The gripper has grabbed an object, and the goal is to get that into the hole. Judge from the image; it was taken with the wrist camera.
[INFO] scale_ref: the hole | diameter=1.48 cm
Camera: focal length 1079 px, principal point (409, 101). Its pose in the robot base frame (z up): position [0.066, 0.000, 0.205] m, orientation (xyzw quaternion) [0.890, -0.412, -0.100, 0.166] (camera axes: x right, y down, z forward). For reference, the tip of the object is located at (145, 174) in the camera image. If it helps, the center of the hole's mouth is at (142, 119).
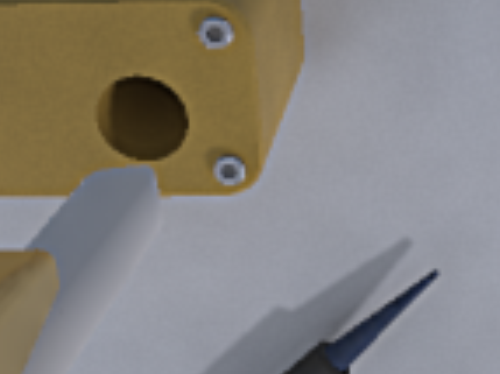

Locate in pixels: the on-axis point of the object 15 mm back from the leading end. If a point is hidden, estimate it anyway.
(106, 226)

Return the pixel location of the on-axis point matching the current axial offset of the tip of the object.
(98, 183)

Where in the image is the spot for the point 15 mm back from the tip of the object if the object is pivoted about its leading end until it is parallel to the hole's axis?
(113, 227)

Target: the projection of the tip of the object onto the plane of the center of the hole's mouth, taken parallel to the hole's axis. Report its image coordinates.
(183, 110)

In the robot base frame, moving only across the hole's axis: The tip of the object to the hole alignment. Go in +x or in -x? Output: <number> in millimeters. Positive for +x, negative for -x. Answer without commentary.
-5.5

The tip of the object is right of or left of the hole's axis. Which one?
right

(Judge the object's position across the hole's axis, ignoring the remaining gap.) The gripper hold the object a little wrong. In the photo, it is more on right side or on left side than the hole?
Right side

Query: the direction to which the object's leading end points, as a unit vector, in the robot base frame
[0.03, -0.05, -1.00]

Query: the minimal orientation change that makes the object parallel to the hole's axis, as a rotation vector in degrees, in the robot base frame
[3, 2, 0]

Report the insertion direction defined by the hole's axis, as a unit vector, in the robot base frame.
[0.00, 0.00, -1.00]

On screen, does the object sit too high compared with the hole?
Yes

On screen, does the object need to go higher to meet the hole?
No

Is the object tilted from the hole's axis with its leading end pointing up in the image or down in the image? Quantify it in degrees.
1° down

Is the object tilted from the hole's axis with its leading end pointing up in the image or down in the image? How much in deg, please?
1° down
